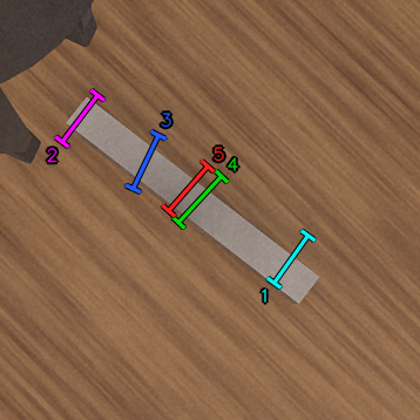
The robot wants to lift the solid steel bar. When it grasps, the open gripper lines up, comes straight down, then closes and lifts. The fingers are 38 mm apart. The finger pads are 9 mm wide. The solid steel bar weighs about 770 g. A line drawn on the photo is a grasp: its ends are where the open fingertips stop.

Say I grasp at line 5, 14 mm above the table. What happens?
It's held firmly, and lifts cleanly.
